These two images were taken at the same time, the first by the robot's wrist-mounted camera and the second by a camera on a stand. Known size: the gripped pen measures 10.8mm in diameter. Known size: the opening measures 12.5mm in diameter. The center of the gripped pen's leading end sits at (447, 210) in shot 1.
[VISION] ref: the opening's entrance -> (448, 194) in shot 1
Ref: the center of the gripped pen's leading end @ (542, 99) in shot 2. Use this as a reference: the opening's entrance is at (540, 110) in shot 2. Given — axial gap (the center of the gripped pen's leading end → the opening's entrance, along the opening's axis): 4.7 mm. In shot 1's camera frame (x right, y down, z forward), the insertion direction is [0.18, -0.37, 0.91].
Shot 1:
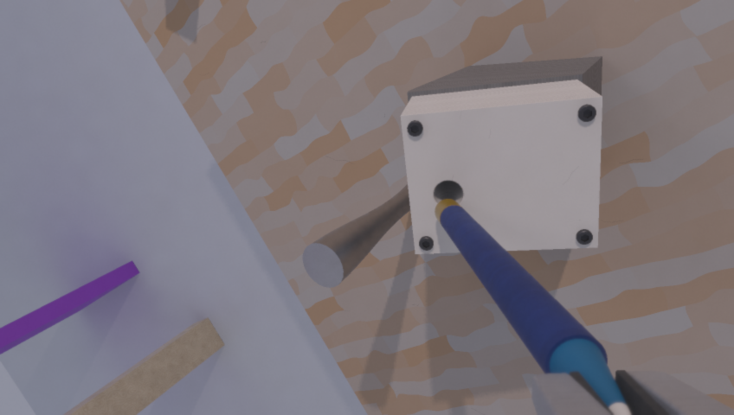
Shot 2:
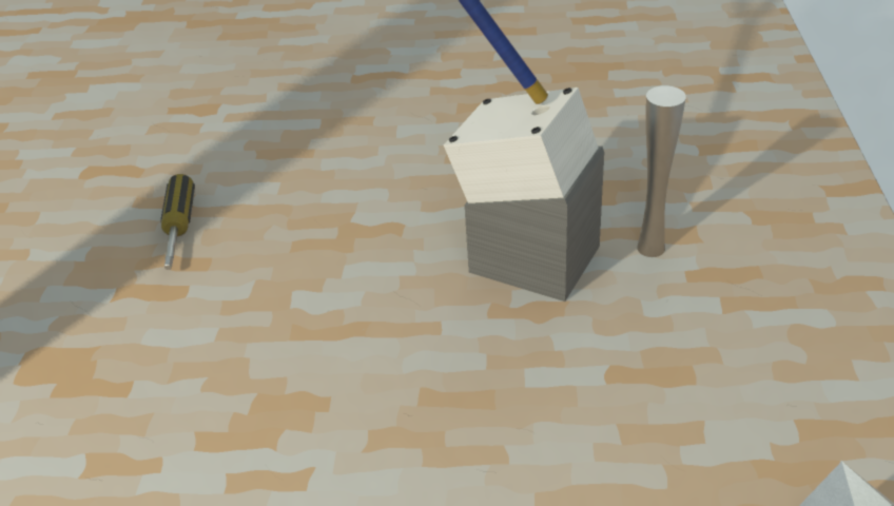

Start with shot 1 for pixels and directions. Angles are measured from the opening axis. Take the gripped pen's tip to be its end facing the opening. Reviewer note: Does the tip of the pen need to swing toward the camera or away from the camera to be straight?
The tip needs to swing 10.8° toward the camera.

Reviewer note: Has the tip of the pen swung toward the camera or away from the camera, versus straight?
The tip has swung 10.8° away from the camera.

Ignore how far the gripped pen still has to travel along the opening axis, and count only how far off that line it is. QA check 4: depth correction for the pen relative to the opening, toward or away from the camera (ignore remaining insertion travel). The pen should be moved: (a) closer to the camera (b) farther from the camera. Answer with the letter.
a

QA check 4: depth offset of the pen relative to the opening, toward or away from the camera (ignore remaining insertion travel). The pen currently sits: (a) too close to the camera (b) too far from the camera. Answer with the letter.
b

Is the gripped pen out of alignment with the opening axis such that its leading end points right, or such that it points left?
left

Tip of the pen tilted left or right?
Left
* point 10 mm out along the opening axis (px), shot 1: (447, 203)
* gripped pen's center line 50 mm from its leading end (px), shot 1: (474, 243)
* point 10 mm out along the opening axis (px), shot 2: (535, 96)
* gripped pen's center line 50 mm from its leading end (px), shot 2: (499, 41)
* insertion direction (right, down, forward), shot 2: [0.36, 0.80, 0.48]
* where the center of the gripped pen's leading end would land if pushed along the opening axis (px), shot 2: (544, 105)
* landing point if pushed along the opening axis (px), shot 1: (447, 206)

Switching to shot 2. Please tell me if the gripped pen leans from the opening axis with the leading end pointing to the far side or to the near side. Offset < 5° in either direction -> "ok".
ok
